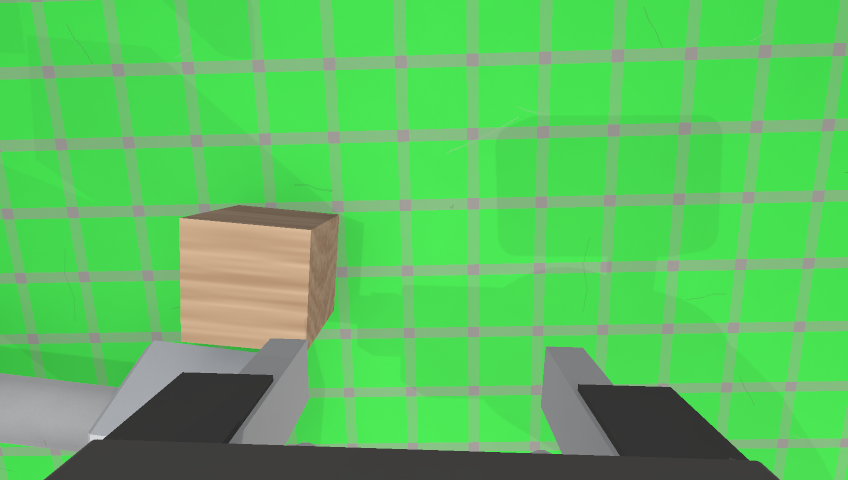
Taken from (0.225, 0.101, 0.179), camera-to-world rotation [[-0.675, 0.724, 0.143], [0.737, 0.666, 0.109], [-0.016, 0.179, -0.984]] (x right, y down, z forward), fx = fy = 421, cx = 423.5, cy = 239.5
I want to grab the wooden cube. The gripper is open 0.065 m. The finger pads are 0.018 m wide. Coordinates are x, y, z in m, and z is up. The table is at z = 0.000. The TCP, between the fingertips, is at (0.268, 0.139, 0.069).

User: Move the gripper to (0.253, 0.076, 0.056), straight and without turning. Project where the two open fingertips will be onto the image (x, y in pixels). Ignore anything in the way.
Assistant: (188, 174) and (413, 179)

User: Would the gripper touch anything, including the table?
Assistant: No

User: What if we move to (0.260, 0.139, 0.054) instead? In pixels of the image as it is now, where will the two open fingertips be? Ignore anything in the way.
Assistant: (339, 326) and (548, 332)

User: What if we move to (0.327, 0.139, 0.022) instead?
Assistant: (251, 409) and (408, 414)

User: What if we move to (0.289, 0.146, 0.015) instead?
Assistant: (325, 350) and (482, 355)

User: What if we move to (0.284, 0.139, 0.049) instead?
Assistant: (295, 372) and (490, 378)

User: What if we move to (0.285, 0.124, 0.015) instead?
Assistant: (291, 310) and (450, 315)

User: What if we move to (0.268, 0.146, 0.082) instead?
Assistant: (315, 407) and (573, 415)
